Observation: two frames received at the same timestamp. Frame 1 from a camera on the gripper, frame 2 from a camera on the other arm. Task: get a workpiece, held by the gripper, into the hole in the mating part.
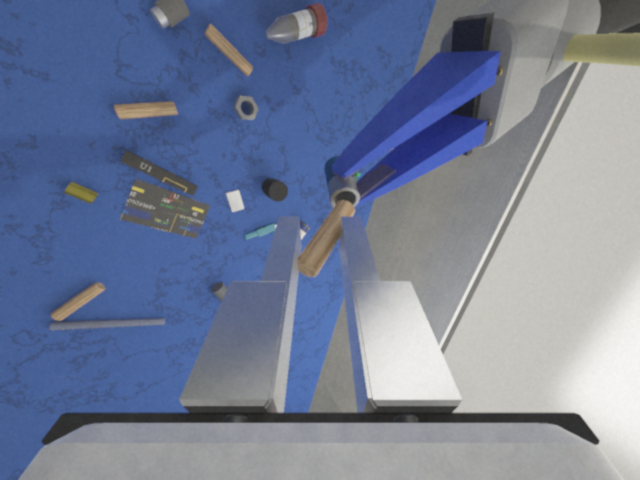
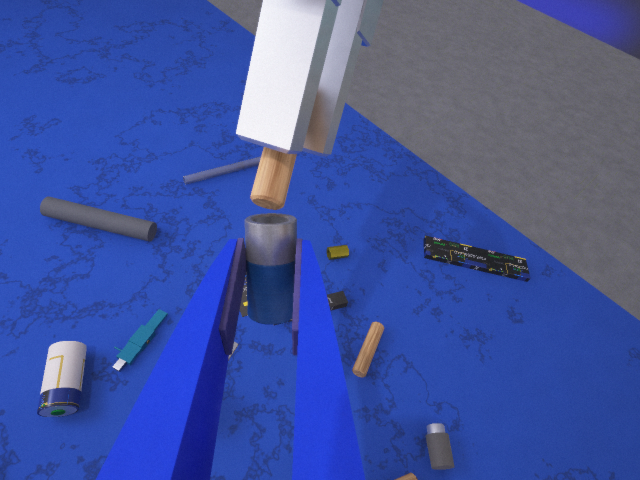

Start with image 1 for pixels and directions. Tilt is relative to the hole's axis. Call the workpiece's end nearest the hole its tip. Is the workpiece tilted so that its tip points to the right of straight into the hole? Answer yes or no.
yes
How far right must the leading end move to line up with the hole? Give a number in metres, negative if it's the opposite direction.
0.001
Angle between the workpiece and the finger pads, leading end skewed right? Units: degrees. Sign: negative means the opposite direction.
27
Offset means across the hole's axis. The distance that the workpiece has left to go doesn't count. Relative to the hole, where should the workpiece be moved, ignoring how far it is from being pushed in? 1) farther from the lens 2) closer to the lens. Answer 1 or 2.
2
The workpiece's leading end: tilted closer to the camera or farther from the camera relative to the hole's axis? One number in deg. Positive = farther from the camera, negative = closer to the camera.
10
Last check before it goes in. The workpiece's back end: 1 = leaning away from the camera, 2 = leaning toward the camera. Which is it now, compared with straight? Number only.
2
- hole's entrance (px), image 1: (344, 200)
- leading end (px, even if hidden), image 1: (345, 207)
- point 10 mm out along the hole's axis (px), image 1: (347, 210)
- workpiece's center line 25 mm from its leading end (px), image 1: (329, 232)
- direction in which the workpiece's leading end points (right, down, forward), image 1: [0.45, -0.67, 0.59]
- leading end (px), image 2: (266, 204)
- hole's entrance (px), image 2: (271, 218)
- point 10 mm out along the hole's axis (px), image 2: (270, 192)
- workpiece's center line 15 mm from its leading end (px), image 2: (275, 168)
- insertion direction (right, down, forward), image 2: [-0.02, 0.96, 0.28]
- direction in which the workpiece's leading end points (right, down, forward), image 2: [-0.21, 0.95, -0.24]
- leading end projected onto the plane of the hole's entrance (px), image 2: (266, 218)
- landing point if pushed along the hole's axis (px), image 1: (344, 202)
